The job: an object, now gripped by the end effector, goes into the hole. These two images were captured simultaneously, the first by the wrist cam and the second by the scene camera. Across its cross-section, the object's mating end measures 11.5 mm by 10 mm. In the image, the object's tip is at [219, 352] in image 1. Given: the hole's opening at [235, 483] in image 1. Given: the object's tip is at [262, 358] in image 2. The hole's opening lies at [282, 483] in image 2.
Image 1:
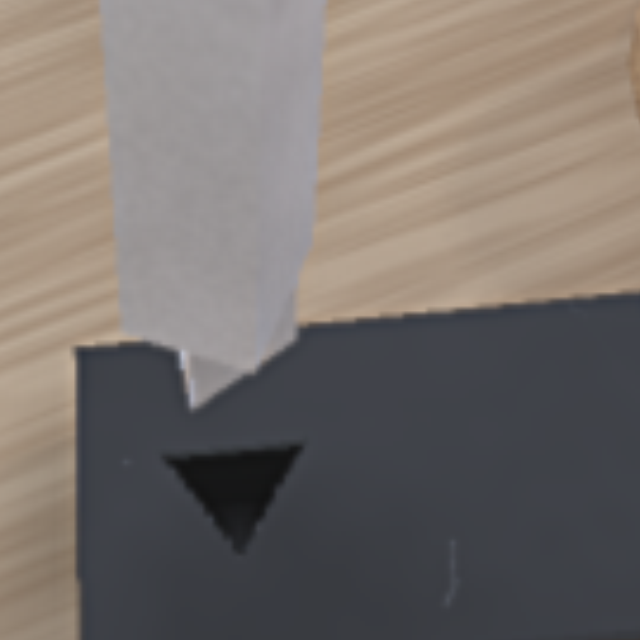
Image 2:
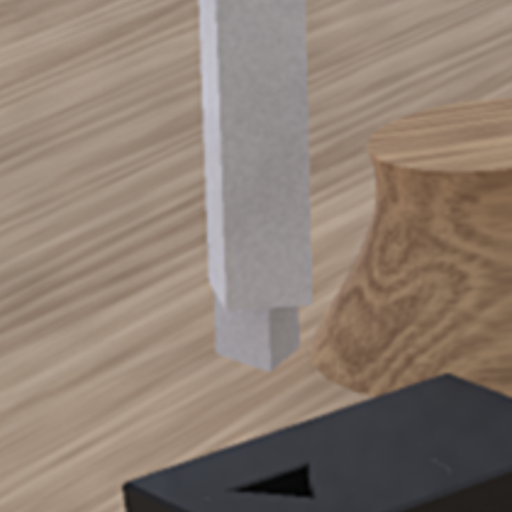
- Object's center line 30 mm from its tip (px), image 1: [218, 114]
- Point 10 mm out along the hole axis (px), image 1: [225, 420]
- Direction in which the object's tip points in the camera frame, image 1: [0.00, 0.63, 0.78]
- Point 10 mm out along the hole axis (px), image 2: [274, 415]
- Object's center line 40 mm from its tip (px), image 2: [253, 65]
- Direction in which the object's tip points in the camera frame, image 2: [0.01, 0.94, 0.35]
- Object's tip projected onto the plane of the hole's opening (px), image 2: [276, 479]
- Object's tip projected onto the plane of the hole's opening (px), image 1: [236, 466]

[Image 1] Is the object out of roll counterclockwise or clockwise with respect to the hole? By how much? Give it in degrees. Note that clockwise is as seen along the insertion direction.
Clockwise, 23 deg

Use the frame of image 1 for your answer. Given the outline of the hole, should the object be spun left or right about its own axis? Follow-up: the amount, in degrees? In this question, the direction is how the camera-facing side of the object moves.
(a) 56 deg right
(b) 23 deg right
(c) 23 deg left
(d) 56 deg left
b

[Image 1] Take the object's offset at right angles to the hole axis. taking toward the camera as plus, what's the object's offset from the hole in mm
-1.8 mm

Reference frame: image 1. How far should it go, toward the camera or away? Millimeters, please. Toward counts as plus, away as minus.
+1.8 mm

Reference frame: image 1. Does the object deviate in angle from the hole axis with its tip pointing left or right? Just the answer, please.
Left

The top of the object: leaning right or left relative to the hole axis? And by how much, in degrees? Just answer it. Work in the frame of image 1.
Right, 5 deg

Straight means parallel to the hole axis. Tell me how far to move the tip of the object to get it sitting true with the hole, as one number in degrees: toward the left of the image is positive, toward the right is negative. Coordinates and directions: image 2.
-5°

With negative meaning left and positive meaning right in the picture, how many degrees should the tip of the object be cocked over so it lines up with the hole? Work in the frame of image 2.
5°
